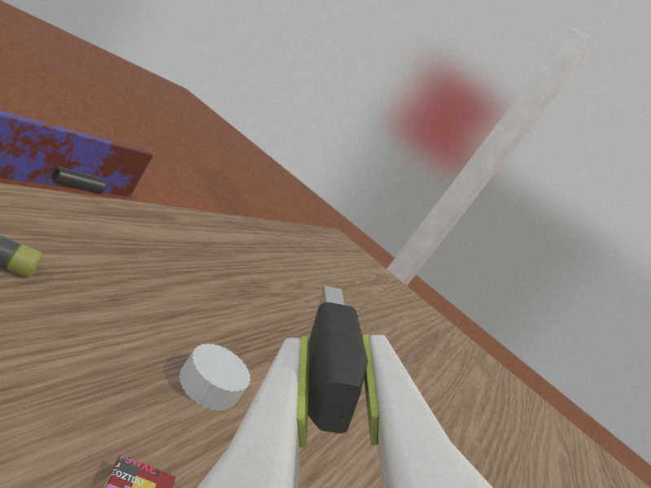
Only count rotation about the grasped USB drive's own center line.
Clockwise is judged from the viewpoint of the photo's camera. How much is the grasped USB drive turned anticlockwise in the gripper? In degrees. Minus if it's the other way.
-16
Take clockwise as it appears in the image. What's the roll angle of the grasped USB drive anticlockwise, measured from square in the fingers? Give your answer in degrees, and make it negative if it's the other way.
-16
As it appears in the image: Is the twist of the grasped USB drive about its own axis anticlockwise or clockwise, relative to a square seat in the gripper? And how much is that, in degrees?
16° clockwise
